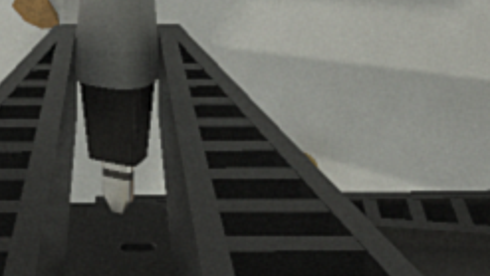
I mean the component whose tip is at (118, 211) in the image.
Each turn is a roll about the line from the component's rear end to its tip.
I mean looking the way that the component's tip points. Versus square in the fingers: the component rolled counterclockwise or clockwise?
Clockwise
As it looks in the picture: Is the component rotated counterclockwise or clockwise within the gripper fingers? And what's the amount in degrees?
Clockwise, 27°
